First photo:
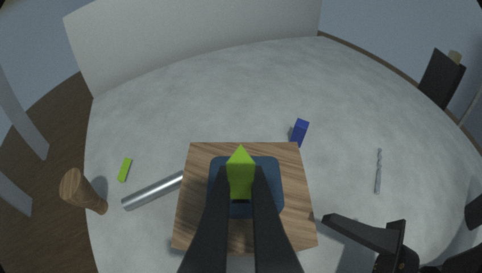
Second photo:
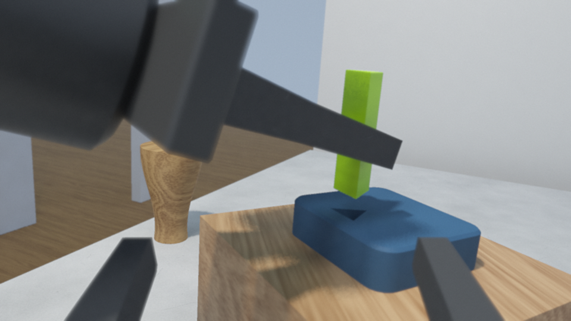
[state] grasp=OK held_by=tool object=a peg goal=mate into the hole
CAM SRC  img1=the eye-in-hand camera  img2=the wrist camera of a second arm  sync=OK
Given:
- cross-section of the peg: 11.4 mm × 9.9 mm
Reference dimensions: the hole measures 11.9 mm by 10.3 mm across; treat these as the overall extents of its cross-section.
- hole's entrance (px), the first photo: [240, 198]
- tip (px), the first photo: [240, 193]
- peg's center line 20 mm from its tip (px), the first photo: [240, 177]
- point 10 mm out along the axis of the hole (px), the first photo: [240, 191]
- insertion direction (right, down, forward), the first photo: [0.00, 0.67, 0.74]
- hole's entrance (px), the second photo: [350, 212]
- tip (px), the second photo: [352, 192]
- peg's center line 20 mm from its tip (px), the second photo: [359, 129]
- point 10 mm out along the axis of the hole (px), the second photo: [353, 182]
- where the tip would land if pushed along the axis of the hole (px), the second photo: [350, 213]
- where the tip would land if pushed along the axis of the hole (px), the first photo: [240, 198]
